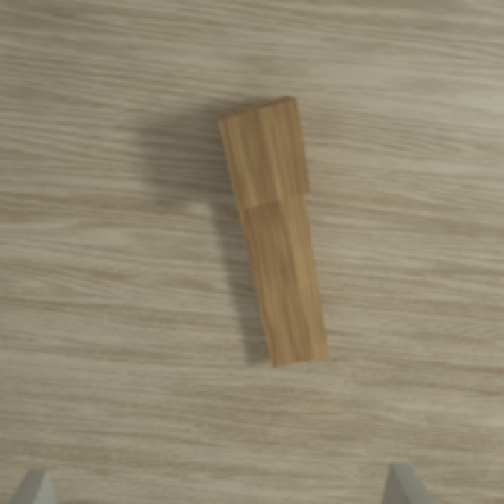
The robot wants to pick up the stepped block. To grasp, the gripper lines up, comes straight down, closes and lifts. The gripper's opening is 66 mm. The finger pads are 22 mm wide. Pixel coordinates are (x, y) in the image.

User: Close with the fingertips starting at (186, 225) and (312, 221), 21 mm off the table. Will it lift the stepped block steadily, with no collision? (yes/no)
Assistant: no
